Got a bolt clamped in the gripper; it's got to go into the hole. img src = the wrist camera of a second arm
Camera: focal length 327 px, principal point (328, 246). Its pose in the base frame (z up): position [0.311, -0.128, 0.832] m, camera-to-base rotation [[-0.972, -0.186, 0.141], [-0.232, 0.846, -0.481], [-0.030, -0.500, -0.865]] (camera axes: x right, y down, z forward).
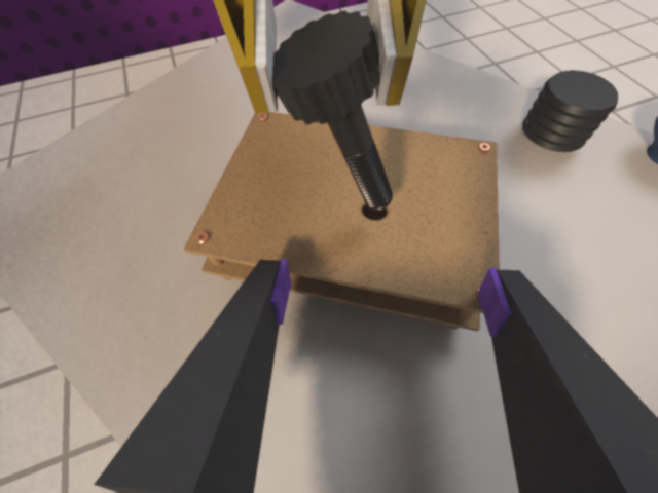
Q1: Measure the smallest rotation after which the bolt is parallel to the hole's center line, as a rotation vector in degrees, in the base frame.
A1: [6, -19, 0]
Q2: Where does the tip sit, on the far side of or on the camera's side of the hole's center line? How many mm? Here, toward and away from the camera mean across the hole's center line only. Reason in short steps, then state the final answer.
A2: Tip at (379, 198), hole at (375, 208)
Gap along the axis ≈ 12.6 mm
Pushed straight in, it lands at (375, 219)
Its miss has a component of 11.1 px towards the camera
Scale that way ≈ 2.11 px/mm
Offset = 11.1 / 2.11 = 5.3 mm
Answer: 5.3 mm to the camera's side
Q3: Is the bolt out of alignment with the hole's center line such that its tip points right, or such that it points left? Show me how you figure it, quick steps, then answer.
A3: Tip at (379, 198)
50 mm back along its center line: (326, 71)
If it were straight, that would be at (403, 53)
The difference has a component of 73.3 px left
At about 4.56 px/mm, that's 73.3 / 4.56 = 16.1 mm
Its rear end leans asin(16.1 / 50) = 19° that way, so its tip points right
Answer: Right
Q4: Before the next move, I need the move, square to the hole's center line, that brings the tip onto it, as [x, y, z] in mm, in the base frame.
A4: [1.2, -5.2, 0.0]
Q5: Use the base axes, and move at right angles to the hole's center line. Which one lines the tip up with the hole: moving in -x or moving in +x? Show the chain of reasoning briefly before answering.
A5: Move right ≈ -1.0 mm, along [-1.00, -0.04, 0.00]
Move away from the camera ≈ 5.2 mm, along [0.04, -1.00, 0.00]
x: -1.0 × -1.0 + 5.2 × 0.04 = 1.2 mm
Answer: +x
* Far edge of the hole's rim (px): (376, 197)
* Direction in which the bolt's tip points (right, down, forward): [0.36, 0.45, 0.82]
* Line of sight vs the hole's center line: 37°
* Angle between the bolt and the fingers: 76°
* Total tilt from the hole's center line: 19°
